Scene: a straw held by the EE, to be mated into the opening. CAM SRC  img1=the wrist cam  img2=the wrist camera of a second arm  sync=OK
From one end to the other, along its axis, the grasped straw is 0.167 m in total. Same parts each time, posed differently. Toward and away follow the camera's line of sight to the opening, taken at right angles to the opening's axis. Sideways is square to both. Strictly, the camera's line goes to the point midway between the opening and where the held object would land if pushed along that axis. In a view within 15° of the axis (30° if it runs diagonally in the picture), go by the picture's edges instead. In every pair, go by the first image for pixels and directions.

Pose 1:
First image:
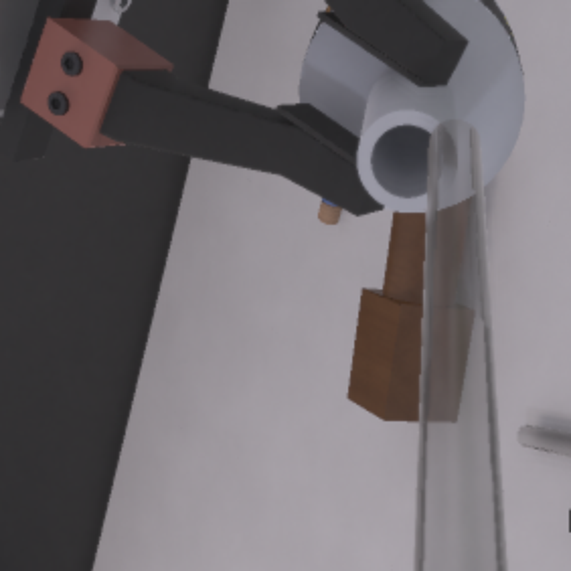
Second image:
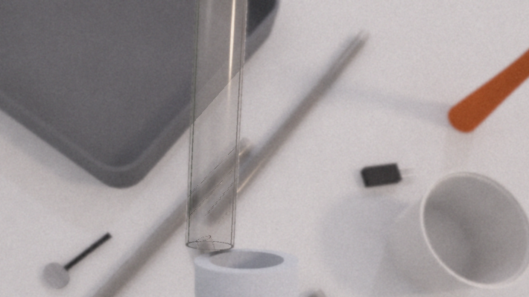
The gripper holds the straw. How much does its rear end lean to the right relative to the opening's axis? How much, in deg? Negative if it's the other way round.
0

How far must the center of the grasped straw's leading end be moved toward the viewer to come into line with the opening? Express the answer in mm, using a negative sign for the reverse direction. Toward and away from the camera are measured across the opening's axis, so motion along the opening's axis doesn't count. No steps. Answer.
-3.2
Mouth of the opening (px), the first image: (407, 162)
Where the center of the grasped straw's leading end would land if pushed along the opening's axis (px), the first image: (454, 143)

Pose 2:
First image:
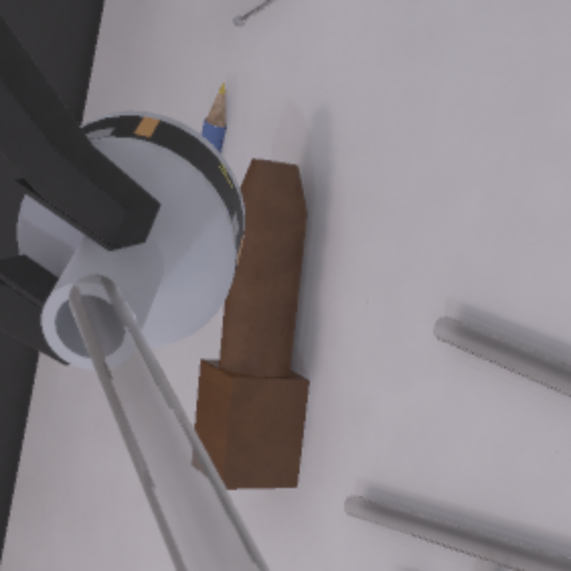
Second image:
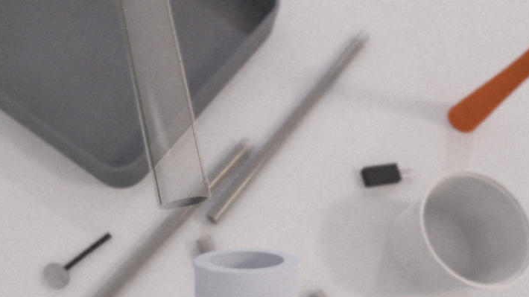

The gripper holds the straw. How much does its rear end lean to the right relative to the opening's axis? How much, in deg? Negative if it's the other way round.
14

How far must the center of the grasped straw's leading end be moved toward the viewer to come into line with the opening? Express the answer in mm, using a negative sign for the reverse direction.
-9.5
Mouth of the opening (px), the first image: (90, 327)
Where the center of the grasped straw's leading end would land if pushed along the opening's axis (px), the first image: (105, 279)

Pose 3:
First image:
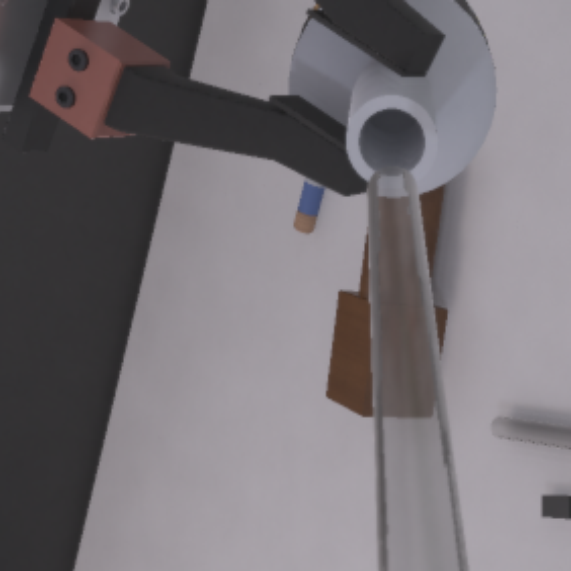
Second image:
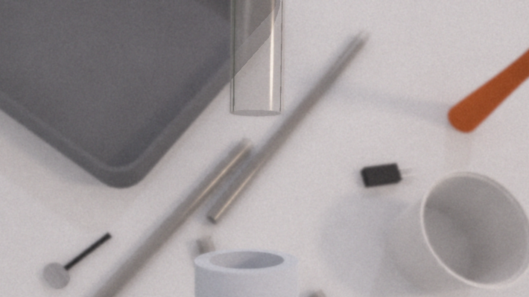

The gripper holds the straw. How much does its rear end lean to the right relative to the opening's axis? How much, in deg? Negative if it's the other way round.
2

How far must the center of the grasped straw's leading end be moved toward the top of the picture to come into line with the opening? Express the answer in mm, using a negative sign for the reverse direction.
1.9
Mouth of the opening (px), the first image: (391, 142)
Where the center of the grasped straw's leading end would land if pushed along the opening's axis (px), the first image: (393, 153)

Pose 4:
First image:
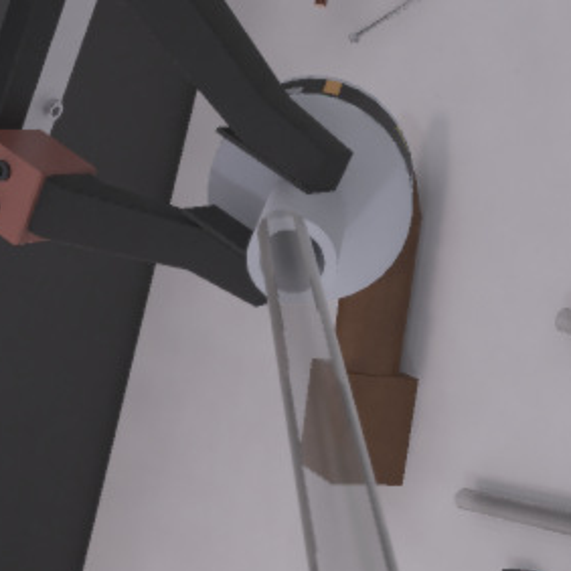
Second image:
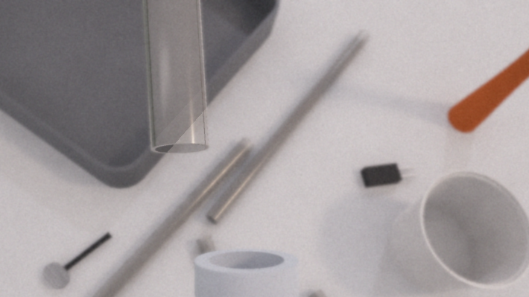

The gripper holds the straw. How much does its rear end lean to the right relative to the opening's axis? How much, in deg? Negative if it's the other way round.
9

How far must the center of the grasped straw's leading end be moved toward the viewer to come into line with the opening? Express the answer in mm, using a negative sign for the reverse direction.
-10.0
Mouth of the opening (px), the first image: (291, 261)
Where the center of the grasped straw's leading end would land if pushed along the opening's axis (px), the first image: (293, 204)

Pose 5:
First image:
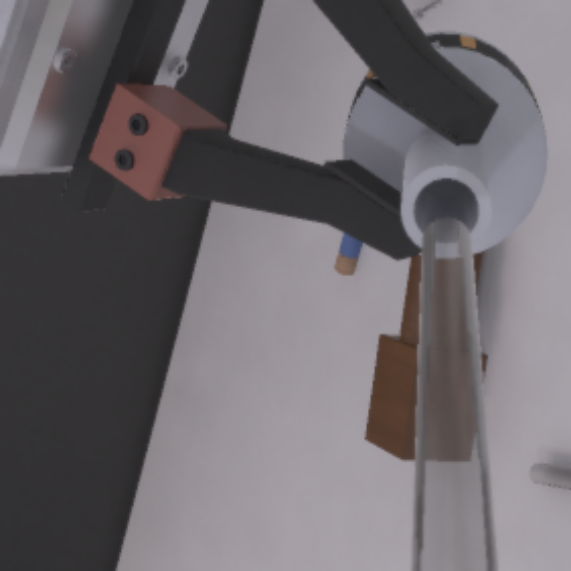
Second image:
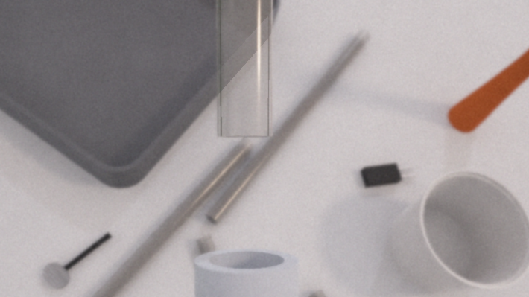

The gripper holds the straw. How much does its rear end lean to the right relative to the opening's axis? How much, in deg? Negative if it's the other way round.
0

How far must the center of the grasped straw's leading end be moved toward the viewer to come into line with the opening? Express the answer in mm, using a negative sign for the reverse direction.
-0.3
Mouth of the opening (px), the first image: (446, 211)
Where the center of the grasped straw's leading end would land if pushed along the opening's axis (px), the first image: (446, 209)
